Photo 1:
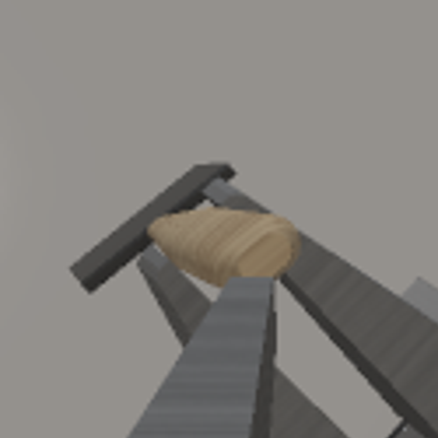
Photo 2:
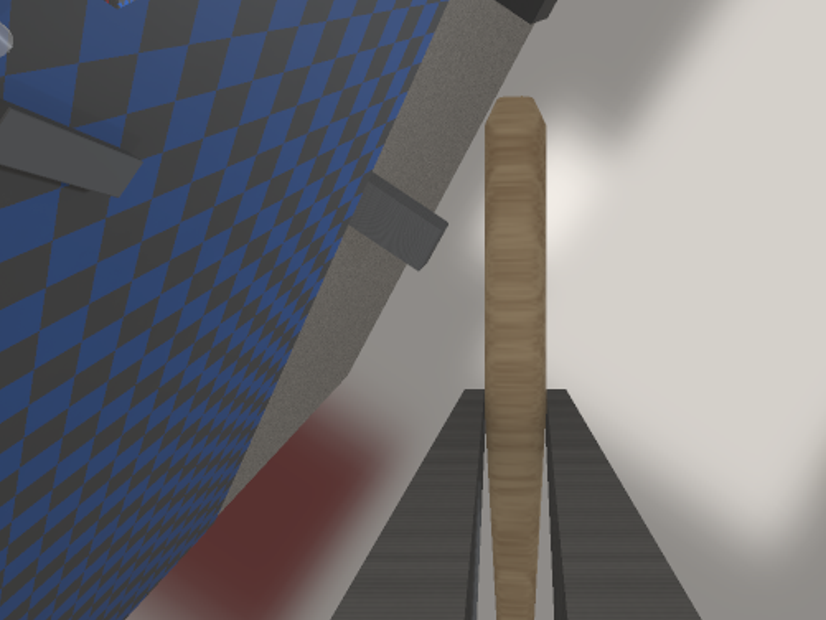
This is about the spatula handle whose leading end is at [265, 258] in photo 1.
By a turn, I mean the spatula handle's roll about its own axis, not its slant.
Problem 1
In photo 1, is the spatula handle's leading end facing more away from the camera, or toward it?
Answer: Toward
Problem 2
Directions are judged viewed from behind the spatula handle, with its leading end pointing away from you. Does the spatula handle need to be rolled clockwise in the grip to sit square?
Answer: Yes
